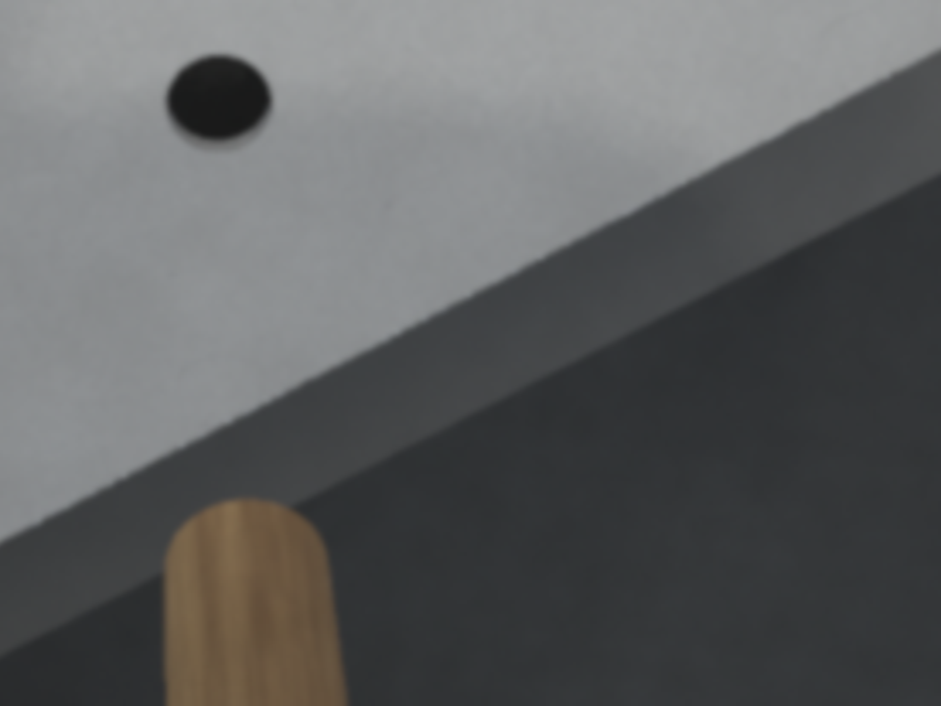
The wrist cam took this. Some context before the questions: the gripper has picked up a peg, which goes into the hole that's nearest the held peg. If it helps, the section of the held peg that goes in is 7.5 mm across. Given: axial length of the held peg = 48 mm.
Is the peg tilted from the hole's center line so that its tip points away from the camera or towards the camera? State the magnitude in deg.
0 degrees

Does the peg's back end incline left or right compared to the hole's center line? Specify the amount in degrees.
1 degree right

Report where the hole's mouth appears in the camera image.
(219,103)

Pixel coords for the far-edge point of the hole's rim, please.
(221,152)

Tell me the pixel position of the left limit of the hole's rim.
(165,107)

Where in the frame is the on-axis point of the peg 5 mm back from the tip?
(252,644)

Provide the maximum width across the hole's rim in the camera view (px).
107

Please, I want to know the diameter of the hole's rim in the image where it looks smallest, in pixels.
97

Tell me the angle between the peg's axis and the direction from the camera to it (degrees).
38

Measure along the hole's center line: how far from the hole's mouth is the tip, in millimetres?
51.3 mm

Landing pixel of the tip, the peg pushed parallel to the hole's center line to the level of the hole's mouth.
(218,103)

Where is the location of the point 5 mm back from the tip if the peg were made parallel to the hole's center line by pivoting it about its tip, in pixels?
(250,644)
